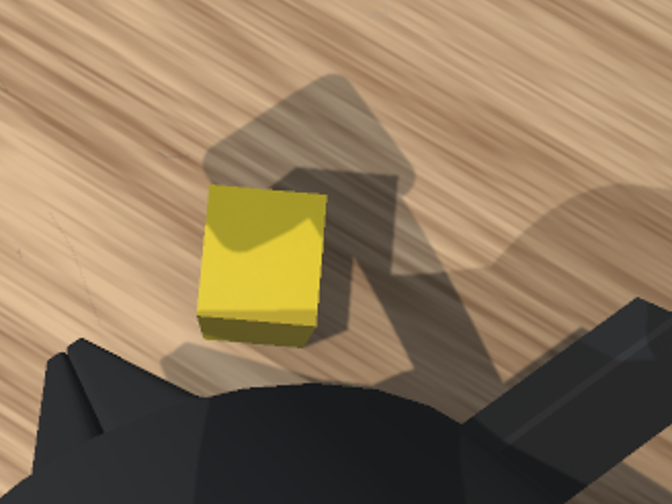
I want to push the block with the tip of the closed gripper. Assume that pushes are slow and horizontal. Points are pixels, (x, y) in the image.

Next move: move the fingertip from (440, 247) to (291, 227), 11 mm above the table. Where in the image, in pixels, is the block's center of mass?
(260, 273)

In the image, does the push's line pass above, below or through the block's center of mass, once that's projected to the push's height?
Above it

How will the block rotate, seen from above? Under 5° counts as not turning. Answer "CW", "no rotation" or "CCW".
CCW
